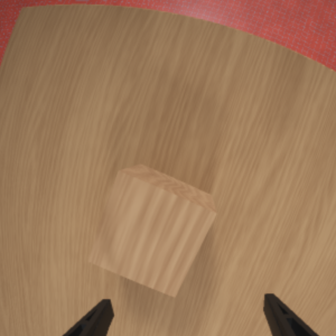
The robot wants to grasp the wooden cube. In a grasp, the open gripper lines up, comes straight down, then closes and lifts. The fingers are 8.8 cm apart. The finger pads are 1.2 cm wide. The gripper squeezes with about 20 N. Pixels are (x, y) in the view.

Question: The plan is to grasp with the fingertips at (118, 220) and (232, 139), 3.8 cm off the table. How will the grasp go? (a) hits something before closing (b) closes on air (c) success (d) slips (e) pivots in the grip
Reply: a
